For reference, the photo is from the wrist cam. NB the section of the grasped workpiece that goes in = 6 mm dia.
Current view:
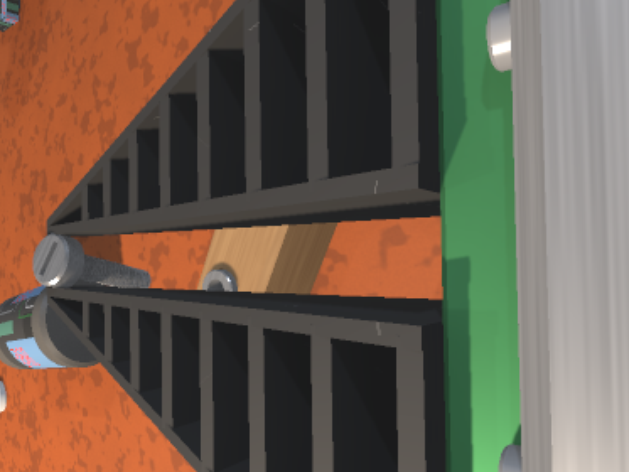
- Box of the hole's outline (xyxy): [207, 279, 224, 302]
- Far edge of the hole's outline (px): (207, 290)
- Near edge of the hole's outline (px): (224, 290)
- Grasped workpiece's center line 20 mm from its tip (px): (89, 268)
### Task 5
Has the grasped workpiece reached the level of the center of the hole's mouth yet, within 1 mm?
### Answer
No
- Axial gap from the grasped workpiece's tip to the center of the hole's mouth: 26 mm
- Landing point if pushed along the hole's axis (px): (214, 278)
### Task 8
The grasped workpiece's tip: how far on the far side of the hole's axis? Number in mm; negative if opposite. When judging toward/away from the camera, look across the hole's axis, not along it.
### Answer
0
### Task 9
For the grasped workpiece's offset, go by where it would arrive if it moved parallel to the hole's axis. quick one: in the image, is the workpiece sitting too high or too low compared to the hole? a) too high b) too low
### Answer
a
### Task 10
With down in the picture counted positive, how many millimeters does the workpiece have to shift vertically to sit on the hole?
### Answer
3 mm
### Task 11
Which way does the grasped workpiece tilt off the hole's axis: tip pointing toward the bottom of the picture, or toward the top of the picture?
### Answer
Down
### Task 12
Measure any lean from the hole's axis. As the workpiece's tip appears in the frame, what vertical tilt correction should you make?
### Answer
Tip tilted up
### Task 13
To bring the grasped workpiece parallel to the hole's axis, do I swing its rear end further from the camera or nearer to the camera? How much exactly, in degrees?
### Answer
Further, 17°
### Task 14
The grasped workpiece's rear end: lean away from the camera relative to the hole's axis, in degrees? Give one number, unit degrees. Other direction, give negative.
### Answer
-17
